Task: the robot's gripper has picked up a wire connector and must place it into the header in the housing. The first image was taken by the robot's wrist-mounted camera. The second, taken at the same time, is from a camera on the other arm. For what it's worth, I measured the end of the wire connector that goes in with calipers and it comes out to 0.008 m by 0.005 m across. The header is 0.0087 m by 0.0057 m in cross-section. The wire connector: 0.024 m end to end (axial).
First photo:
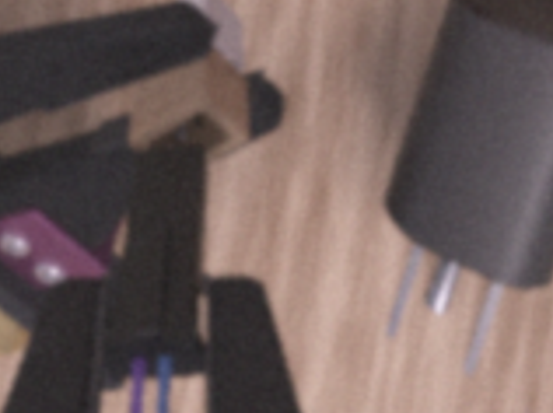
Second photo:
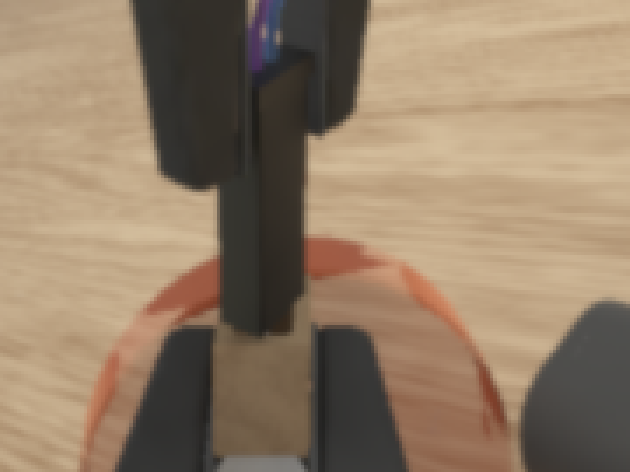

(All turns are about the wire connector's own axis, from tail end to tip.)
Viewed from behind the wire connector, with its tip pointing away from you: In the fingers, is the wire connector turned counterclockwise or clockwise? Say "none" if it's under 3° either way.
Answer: counterclockwise
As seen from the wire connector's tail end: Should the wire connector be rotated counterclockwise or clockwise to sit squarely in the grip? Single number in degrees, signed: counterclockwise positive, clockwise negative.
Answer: -9
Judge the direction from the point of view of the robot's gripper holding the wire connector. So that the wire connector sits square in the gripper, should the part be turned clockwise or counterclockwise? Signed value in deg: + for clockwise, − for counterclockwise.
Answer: 9
